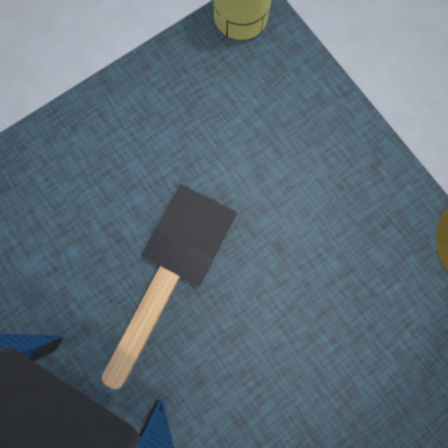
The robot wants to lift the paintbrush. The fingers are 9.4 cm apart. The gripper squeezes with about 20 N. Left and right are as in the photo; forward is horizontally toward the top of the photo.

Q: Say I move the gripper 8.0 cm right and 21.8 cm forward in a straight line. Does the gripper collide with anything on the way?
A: Yes
